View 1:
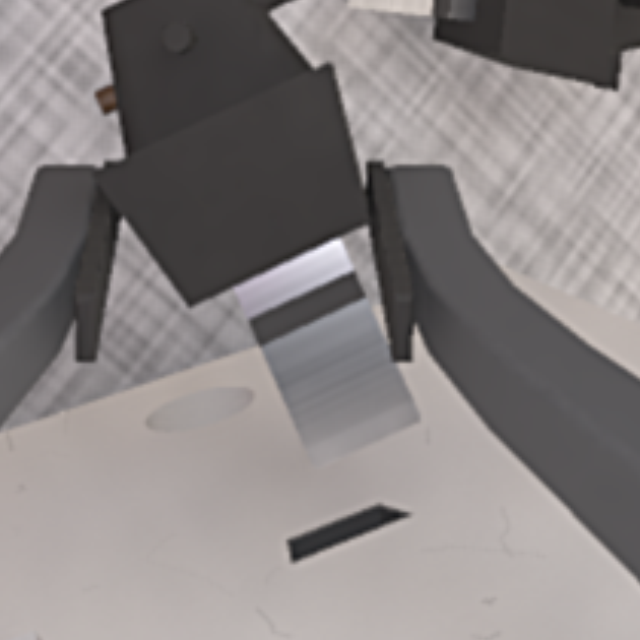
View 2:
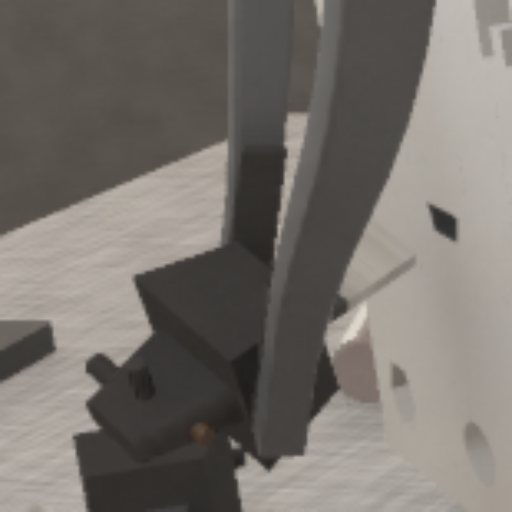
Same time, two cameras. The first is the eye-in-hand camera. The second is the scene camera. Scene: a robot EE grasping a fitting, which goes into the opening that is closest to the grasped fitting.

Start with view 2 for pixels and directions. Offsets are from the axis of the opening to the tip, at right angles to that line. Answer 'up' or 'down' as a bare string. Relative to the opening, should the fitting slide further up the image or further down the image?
up
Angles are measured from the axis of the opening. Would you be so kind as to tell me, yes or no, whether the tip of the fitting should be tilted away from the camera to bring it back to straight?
No
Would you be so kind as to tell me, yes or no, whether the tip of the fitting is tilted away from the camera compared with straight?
Yes
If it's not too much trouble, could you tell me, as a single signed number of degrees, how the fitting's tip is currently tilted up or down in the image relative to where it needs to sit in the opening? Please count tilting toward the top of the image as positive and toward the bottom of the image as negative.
+20°
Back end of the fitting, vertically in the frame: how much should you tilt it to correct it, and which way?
20°, up
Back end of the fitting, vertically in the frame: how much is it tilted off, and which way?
20°, down
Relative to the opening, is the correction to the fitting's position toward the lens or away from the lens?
Toward the lens
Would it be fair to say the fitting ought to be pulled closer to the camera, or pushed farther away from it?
pulled
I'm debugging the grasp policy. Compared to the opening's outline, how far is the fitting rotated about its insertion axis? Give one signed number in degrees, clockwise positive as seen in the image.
25°
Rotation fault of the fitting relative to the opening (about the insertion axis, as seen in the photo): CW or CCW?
CW
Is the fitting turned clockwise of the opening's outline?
Yes.
